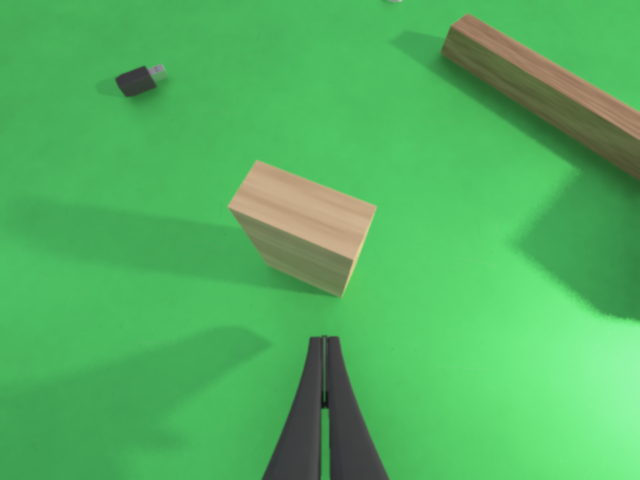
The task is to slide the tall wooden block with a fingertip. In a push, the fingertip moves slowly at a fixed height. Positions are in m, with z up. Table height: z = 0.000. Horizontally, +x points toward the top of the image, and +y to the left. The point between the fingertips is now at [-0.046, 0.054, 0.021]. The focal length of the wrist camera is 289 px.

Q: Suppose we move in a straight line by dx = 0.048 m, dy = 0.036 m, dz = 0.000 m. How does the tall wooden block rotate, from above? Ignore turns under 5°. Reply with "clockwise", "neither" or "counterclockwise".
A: clockwise

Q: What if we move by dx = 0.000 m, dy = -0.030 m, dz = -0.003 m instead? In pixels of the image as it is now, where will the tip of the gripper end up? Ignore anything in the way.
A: [383, 343]
